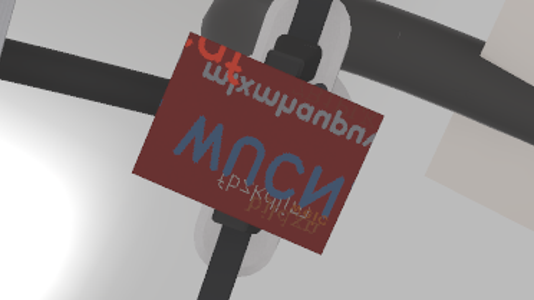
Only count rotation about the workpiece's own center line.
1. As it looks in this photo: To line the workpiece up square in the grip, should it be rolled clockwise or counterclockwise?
counterclockwise
